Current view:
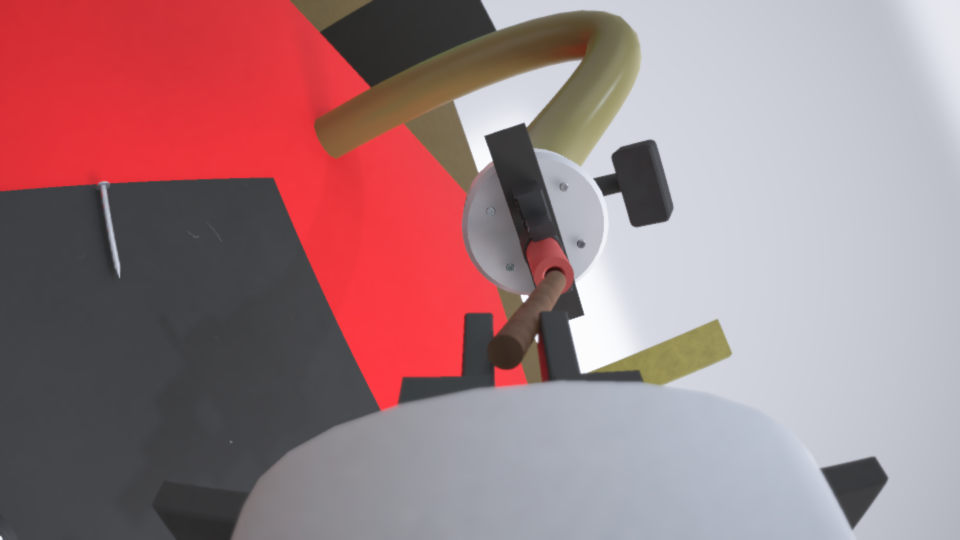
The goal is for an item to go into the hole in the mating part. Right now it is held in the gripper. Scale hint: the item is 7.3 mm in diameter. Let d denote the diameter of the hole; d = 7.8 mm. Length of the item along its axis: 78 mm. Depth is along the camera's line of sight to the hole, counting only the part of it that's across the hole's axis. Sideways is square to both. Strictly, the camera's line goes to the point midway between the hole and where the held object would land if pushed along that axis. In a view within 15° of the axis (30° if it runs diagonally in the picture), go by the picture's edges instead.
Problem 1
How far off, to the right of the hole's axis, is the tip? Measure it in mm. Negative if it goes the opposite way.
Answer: -0.4
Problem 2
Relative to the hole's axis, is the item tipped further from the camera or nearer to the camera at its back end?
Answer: Nearer
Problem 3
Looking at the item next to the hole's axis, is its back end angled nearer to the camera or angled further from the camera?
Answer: Nearer
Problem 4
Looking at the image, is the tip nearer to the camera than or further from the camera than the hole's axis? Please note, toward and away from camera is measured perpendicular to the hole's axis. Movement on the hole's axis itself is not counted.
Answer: Nearer
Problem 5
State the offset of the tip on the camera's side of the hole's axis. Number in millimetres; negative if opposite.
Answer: 7.0
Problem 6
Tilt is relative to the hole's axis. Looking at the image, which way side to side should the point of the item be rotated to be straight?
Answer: Left
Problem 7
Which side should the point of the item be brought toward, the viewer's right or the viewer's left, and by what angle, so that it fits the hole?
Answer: The viewer's left, 11°
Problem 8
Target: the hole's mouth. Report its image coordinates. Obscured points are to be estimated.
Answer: [554, 276]
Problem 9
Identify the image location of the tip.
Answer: [555, 281]
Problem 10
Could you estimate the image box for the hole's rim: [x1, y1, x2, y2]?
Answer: [544, 266, 563, 285]
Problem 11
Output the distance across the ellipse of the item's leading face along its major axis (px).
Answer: 22
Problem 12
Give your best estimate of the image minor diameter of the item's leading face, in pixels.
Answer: 21
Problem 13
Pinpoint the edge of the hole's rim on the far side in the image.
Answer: [557, 285]
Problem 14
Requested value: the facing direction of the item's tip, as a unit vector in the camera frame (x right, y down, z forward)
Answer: [0.26, -0.16, 0.95]
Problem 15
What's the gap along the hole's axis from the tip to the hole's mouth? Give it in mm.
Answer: 27.3 mm
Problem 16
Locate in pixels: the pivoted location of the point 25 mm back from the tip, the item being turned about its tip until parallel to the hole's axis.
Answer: [566, 306]
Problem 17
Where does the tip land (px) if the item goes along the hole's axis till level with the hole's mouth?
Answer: [546, 260]
